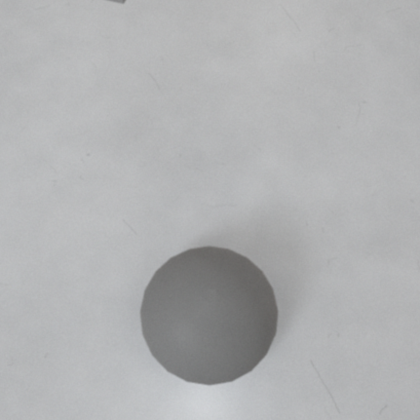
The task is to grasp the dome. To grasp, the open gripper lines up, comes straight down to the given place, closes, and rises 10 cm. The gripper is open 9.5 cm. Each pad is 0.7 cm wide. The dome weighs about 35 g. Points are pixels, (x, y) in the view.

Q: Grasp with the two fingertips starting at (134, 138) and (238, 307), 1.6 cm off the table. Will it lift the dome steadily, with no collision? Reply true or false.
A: false
